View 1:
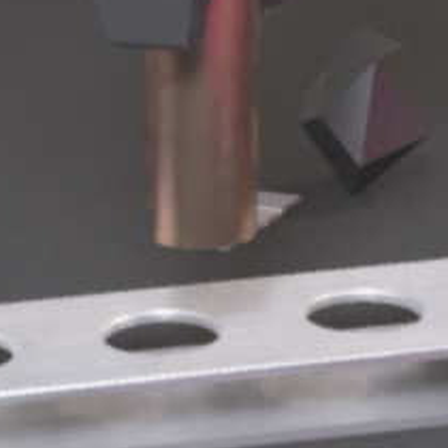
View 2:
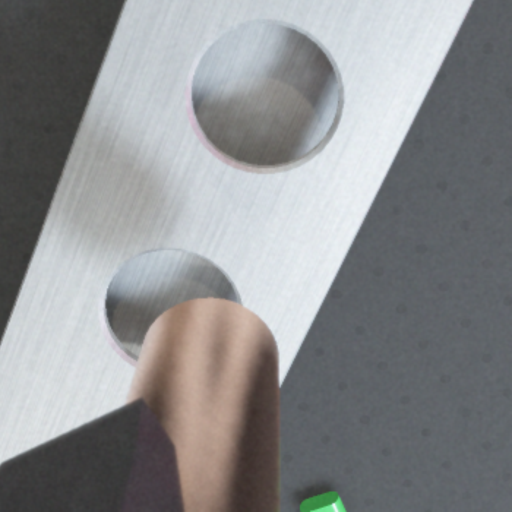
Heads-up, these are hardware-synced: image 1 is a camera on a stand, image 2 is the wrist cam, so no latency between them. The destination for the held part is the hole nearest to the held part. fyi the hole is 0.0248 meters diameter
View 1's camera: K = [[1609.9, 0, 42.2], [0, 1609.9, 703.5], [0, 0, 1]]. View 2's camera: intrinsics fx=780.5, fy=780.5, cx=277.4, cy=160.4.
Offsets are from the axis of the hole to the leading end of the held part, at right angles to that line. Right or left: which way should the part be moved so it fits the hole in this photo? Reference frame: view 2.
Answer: left
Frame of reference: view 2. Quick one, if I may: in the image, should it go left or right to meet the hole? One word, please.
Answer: left
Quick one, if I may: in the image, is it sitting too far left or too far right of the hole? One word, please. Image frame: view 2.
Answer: right
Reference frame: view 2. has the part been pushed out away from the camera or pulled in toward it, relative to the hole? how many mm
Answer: pulled in toward the camera, 6.4 mm
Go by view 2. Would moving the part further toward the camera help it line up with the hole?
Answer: No
